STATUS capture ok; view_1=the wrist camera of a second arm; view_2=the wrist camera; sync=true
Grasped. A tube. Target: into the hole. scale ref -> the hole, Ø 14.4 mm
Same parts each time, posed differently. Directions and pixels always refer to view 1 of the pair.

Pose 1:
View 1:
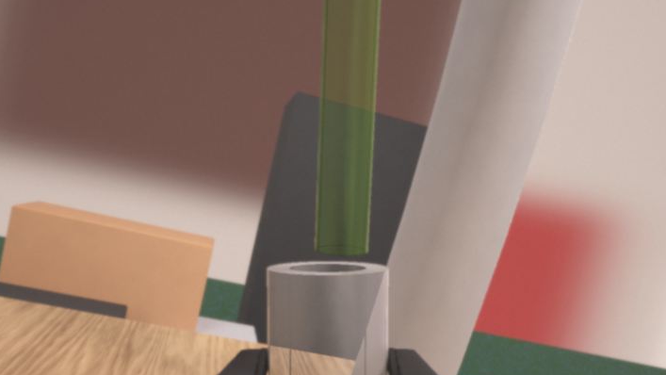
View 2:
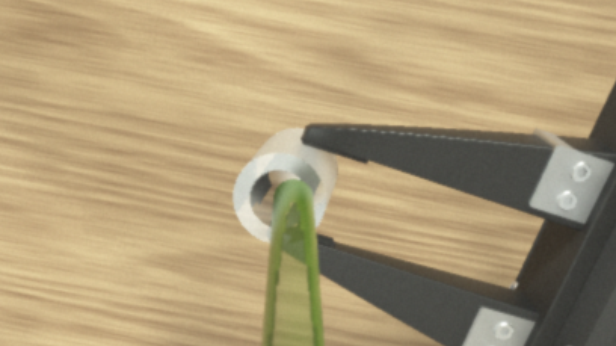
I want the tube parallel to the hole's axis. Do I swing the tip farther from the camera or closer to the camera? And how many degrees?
Closer, 7°

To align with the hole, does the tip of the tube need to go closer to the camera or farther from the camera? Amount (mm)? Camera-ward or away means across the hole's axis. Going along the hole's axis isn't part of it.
Farther, 3.2 mm
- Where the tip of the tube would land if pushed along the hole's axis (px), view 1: x=341, y=269

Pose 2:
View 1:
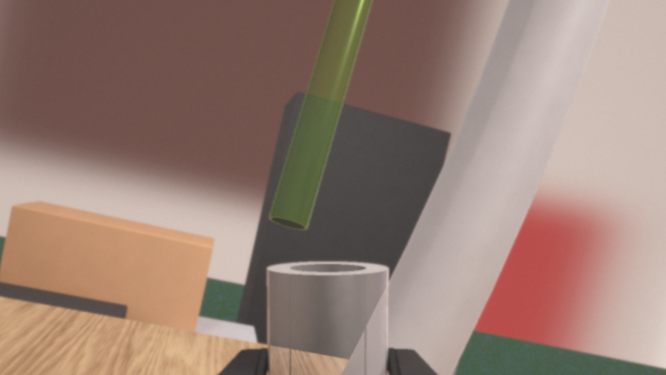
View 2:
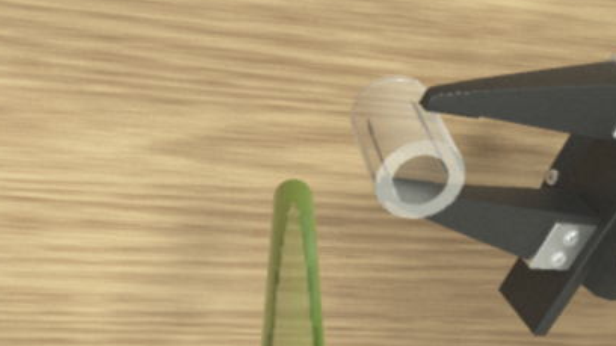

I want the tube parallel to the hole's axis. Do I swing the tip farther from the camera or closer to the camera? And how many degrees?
Farther, 14°

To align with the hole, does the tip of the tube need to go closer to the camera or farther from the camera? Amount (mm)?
Closer, 31.4 mm
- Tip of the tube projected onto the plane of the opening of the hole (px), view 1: x=288, y=253
